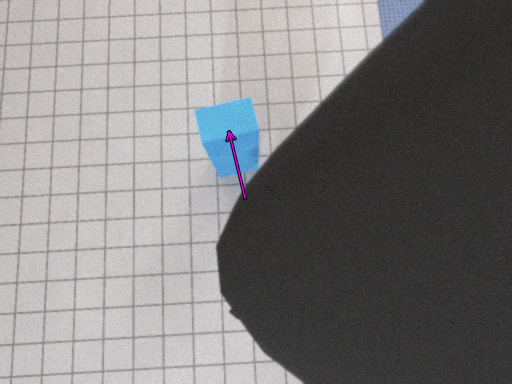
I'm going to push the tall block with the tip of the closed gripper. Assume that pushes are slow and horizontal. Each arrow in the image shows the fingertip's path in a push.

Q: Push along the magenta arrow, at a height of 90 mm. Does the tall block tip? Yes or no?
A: Yes
